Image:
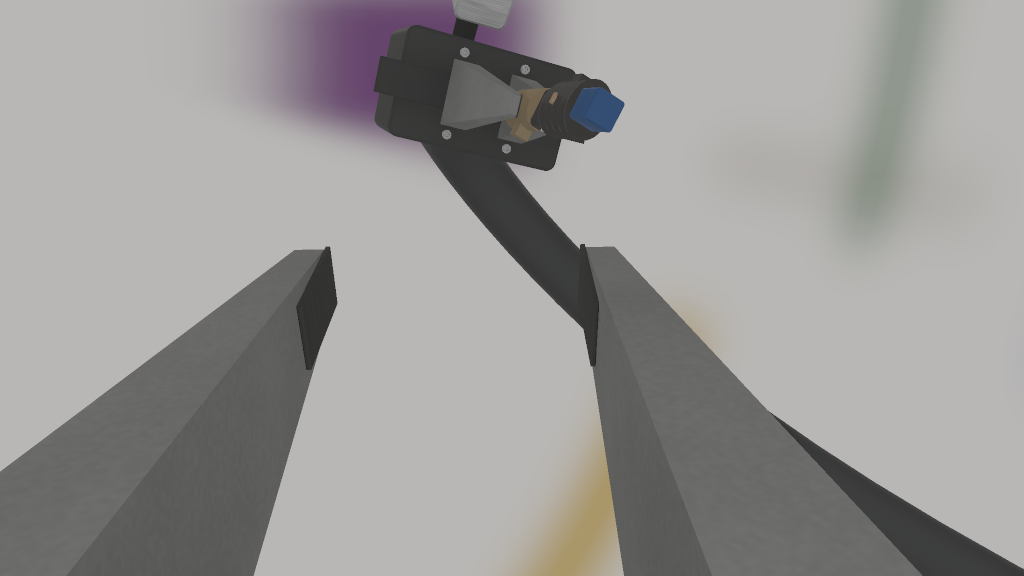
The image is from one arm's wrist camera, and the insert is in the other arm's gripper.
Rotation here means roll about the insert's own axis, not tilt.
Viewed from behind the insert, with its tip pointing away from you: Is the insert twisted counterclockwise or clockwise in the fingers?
counterclockwise
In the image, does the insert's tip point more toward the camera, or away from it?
toward
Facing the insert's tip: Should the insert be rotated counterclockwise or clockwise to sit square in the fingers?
counterclockwise
